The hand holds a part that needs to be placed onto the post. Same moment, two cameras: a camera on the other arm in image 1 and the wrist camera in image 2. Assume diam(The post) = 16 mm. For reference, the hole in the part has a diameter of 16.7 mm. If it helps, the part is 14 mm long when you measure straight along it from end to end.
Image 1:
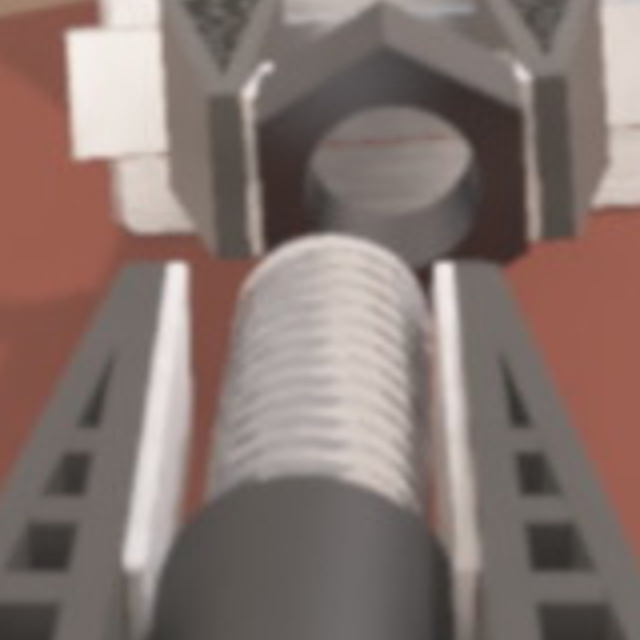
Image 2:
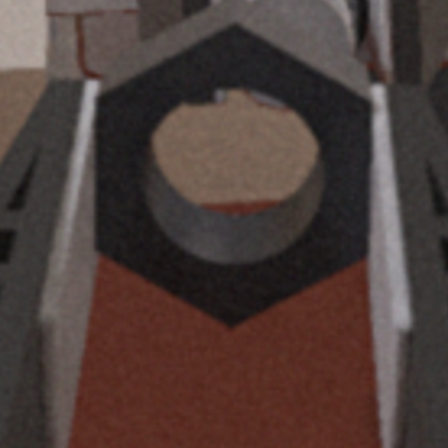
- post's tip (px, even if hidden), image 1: [332, 317]
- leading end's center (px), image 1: [392, 189]
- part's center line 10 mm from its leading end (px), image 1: [390, 151]
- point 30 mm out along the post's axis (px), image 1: [347, 150]
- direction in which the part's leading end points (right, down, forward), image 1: [0.00, 0.27, -0.96]
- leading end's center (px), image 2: [236, 134]
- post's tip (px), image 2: [288, 47]
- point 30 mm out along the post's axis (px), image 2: [277, 92]
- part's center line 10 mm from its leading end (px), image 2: [233, 165]
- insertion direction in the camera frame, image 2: [0.06, -0.04, 1.00]
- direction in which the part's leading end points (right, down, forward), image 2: [0.01, -0.13, 0.99]
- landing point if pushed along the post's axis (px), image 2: [253, 83]
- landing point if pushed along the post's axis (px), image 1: [385, 363]

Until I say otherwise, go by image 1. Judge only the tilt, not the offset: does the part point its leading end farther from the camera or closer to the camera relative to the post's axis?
closer

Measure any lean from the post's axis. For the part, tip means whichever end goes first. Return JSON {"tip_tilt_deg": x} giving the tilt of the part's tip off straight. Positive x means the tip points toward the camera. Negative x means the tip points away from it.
{"tip_tilt_deg": 6}

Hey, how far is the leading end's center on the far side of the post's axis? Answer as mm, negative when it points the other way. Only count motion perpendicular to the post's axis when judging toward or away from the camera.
+3.9

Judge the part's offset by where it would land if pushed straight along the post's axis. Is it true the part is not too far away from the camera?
No

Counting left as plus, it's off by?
-4.5 mm
